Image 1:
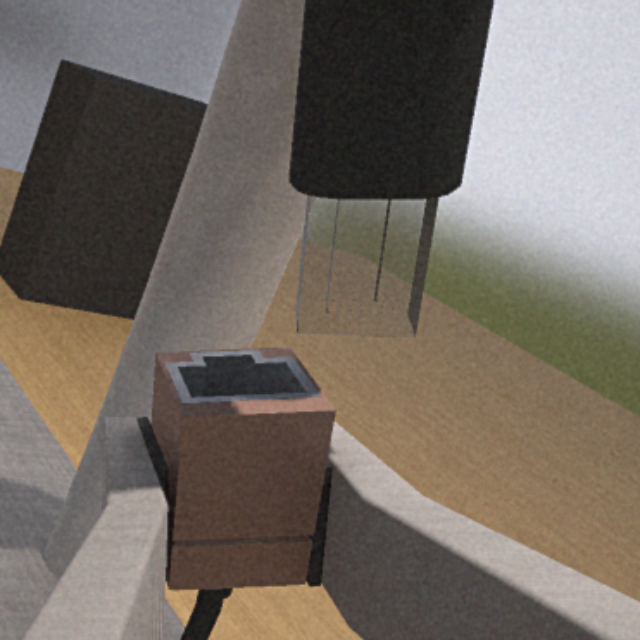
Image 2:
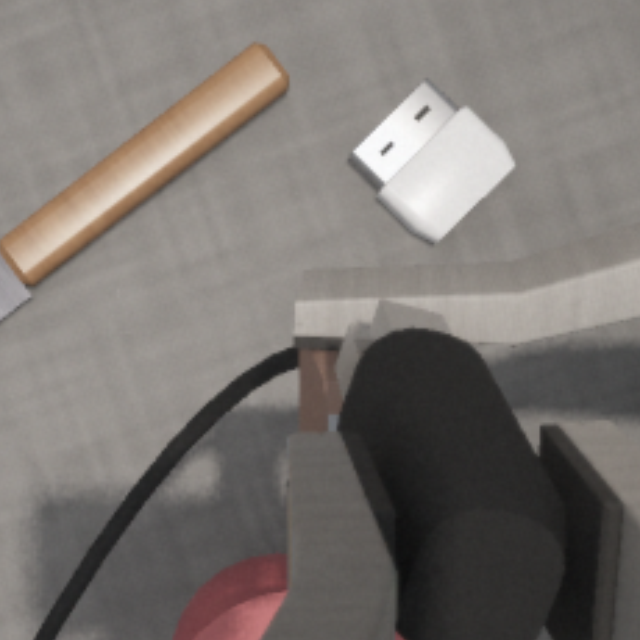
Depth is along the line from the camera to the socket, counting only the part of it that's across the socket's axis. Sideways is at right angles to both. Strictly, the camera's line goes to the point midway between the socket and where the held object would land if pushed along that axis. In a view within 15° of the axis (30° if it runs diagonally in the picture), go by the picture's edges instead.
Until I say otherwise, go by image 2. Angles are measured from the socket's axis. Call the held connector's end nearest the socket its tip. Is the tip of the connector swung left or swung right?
It's swung right.
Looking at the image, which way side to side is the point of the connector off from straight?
Right
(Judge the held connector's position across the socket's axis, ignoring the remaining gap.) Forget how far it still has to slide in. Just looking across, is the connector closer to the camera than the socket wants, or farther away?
closer
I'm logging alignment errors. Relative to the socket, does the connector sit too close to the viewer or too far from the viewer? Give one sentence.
It sits too close to the viewer.
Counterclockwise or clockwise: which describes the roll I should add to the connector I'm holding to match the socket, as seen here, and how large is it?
Counterclockwise, 17°.
